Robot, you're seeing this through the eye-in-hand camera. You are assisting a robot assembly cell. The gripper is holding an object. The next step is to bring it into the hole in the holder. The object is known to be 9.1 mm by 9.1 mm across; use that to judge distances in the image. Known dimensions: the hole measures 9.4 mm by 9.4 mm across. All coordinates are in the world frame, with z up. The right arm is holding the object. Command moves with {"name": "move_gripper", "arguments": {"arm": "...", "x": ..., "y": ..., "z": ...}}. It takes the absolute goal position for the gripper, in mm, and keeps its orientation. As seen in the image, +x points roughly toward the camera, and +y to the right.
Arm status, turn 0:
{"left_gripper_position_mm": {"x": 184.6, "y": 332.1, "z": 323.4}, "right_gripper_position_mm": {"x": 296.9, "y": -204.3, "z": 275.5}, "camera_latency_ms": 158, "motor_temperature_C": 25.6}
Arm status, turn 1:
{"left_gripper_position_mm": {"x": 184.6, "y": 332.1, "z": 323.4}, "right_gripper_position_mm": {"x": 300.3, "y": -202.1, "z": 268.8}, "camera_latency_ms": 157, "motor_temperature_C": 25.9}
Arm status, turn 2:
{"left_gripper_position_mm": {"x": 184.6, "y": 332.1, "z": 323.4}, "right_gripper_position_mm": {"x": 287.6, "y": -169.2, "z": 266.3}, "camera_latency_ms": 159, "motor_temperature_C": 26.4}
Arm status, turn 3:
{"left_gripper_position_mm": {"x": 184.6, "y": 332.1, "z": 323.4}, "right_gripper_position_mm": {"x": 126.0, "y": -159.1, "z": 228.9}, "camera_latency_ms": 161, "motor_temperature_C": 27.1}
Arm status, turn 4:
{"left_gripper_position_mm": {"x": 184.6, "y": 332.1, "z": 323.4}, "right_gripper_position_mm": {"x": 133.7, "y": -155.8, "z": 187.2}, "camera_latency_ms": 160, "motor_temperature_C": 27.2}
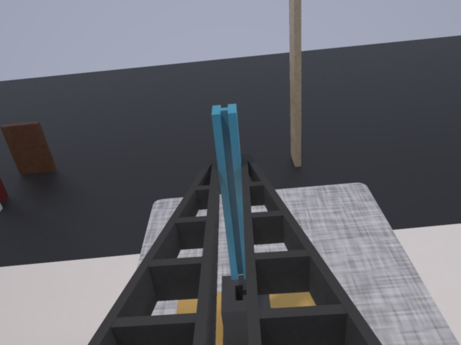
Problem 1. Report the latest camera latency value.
160 ms

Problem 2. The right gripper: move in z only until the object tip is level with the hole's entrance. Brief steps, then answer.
Now at {"x": 133.7, "y": -155.8, "z": 187.2}
Move by {"x": 0.0, "y": 0.0, "z": -9.2}
x: 133.7 + 0.0 = 133.7
y: -155.8 + 0.0 = -155.8
z: 187.2 - 9.2 = 178.0
Answer: {"name": "move_gripper", "arguments": {"arm": "right", "x": 133.7, "y": -155.8, "z": 178.0}}
